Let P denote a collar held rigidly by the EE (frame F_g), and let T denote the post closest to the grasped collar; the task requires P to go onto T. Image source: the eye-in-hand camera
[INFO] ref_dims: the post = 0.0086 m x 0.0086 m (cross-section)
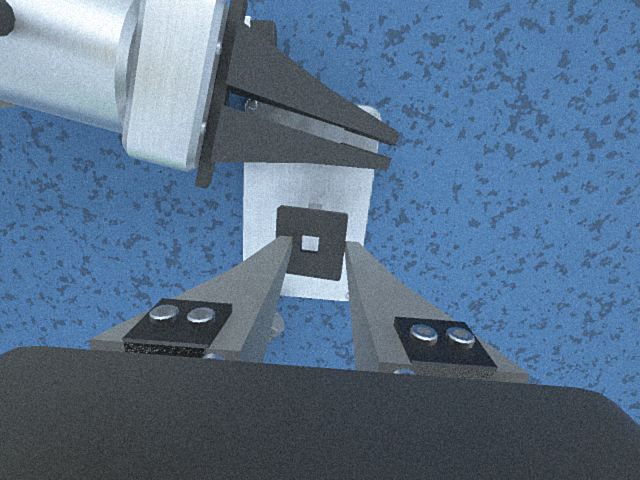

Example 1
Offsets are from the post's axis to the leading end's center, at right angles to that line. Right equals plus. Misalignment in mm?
-0.9 mm

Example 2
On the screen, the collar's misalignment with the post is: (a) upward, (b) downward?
(b) downward

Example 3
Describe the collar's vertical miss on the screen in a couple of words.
Too far down

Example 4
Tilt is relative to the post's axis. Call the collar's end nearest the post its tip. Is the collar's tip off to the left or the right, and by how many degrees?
The right, 8°

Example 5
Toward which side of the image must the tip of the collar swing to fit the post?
Left
